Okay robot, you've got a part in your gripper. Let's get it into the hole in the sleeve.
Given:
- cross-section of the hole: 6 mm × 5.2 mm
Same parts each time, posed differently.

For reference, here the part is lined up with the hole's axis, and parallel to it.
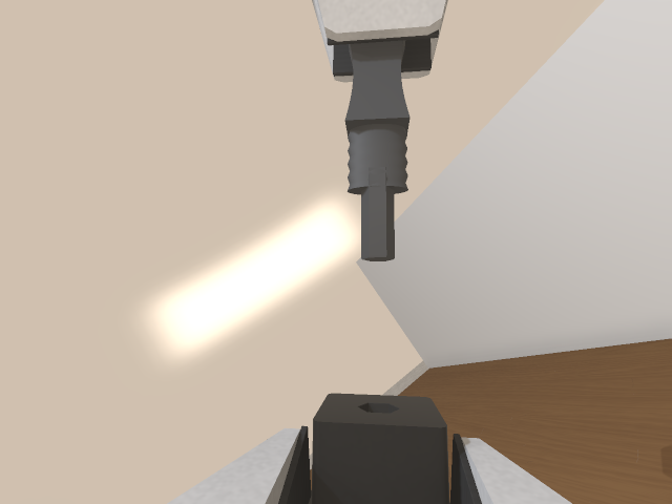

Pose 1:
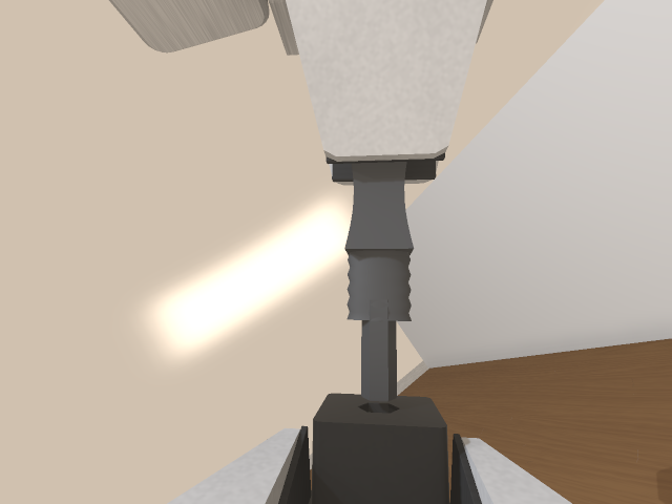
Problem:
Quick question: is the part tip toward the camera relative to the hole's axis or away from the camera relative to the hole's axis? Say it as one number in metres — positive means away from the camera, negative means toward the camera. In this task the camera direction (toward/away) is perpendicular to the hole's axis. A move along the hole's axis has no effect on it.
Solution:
-0.0001
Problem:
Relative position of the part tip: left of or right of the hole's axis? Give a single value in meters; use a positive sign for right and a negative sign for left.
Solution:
0.0000
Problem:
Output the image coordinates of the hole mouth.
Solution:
(378, 407)
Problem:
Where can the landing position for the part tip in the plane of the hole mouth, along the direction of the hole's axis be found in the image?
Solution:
(378, 407)
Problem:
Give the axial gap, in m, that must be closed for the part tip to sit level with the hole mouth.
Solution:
0.0014 m

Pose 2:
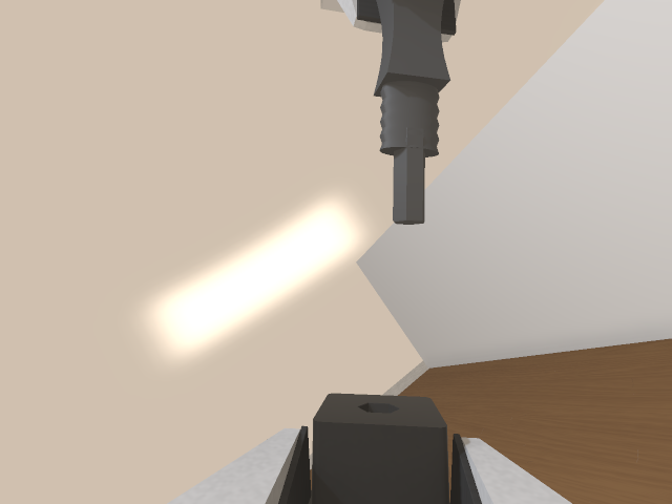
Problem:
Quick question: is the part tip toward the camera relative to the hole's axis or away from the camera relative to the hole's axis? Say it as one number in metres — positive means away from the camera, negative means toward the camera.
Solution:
0.0000
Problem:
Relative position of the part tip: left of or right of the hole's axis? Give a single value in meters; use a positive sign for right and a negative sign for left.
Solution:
0.0048
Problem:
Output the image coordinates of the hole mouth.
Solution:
(378, 407)
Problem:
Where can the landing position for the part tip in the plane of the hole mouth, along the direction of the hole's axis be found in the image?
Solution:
(412, 409)
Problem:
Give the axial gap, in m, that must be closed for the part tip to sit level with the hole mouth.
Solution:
0.0273 m

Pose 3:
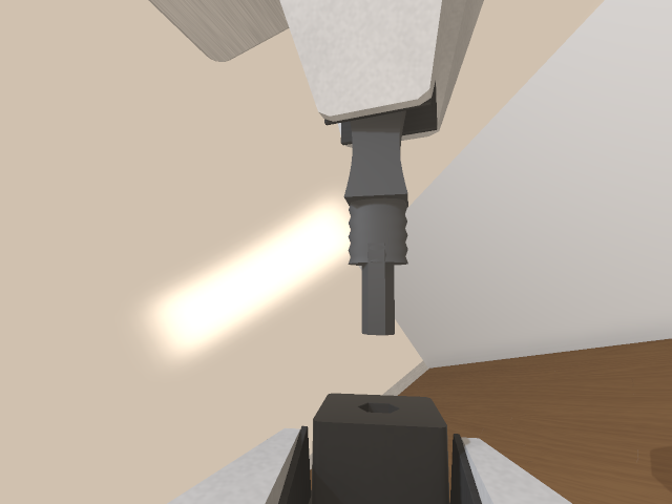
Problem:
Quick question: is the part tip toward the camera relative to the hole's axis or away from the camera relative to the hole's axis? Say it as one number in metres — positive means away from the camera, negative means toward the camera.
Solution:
0.0024
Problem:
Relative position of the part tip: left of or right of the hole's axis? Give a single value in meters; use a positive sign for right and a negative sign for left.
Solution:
0.0000
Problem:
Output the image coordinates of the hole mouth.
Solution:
(378, 407)
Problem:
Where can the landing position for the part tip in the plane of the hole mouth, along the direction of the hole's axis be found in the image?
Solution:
(378, 403)
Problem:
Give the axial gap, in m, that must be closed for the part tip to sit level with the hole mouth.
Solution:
0.0102 m

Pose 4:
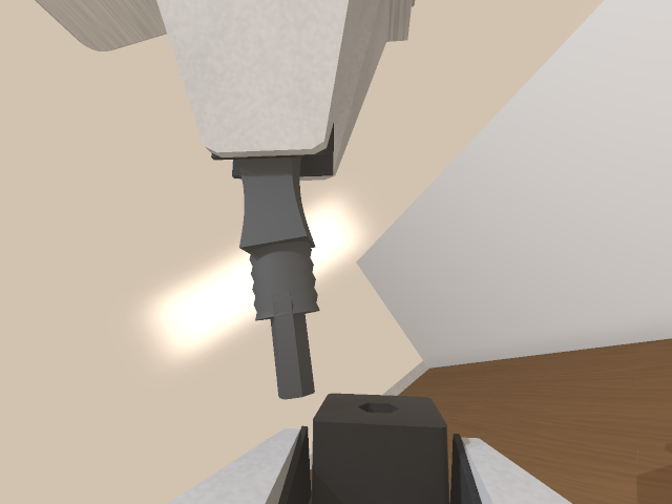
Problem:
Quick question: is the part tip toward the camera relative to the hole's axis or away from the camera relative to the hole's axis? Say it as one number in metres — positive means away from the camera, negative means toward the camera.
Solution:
-0.0028
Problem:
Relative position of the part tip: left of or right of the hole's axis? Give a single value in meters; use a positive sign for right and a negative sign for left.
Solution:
-0.0116
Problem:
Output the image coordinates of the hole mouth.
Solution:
(378, 407)
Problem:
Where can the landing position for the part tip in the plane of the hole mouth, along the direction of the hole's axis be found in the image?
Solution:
(296, 411)
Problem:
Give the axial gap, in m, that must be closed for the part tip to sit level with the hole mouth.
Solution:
0.0021 m

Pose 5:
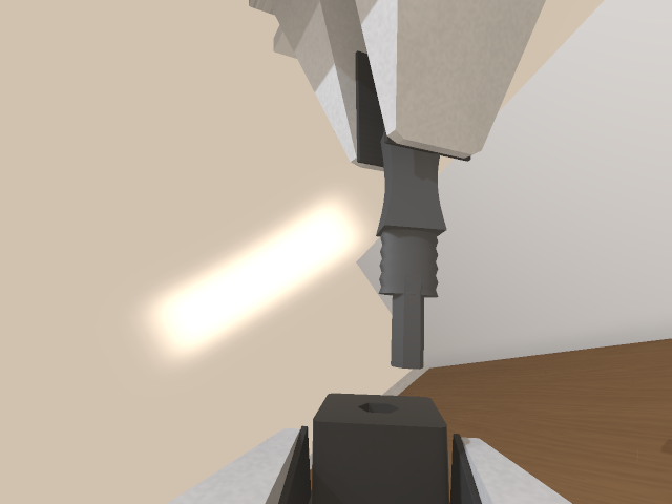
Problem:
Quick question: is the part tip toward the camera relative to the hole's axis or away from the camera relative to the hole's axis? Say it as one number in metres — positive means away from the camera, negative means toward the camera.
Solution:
0.0031
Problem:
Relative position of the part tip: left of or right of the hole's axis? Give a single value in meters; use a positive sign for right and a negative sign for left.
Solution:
0.0043
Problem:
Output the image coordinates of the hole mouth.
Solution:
(378, 407)
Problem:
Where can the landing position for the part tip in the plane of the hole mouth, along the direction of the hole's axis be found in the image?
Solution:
(407, 403)
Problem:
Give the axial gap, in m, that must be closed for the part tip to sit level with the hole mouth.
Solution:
0.0053 m

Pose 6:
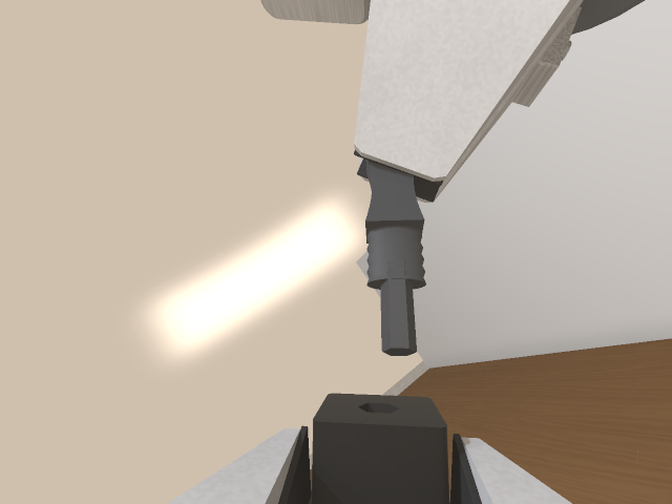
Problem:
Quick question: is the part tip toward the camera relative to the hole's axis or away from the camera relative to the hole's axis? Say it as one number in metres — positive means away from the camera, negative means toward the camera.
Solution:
0.0005
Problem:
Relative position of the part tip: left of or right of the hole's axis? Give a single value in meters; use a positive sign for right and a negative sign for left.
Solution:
0.0031
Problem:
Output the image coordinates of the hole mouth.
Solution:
(378, 407)
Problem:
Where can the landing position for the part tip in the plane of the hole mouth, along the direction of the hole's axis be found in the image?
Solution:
(400, 407)
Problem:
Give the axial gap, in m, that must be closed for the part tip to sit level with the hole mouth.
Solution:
0.0078 m

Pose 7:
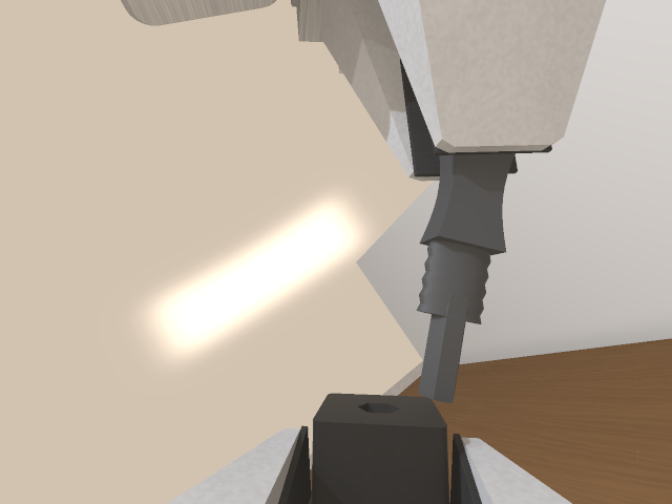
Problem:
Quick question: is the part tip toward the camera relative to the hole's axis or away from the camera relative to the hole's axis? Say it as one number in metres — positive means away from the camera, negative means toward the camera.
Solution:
-0.0015
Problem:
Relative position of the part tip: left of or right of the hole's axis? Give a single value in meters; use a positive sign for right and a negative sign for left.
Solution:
0.0079
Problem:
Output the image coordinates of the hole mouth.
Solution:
(378, 407)
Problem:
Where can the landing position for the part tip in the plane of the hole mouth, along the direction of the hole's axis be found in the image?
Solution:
(436, 414)
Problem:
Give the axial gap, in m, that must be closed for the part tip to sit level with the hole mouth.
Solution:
0.0022 m
